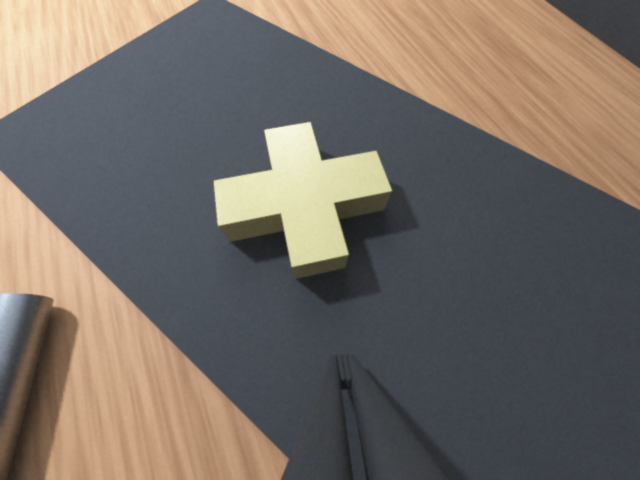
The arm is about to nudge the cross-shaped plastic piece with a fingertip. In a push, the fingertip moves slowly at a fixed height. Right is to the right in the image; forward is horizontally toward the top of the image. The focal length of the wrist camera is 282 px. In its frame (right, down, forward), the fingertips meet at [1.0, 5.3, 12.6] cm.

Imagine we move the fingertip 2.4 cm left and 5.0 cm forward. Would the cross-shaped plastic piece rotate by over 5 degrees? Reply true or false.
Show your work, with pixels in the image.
The push goes from [341, 358] to [292, 253].
In the image, it goes mostly up.
The center of mass is at [303, 196].
The push's line passes left of the center of mass.
Pushing up, left of the center of mass, turns it clockwise.
Answer: true

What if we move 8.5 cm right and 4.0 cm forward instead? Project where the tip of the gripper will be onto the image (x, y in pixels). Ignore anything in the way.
[508, 272]

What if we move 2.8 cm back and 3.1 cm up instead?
[352, 456]
